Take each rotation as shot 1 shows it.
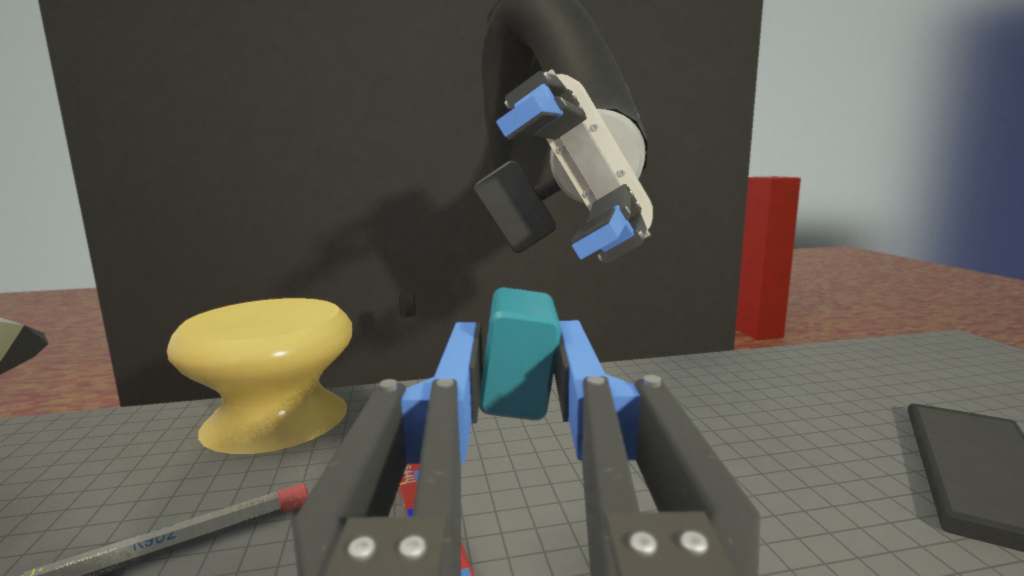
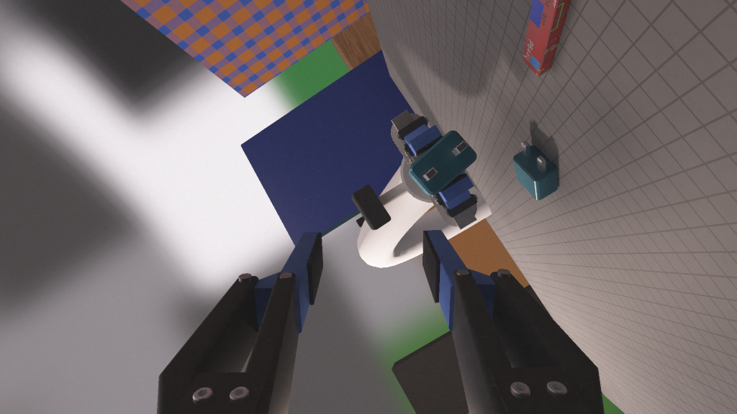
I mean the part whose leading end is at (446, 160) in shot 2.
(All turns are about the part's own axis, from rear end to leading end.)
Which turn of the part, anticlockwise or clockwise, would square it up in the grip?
anticlockwise
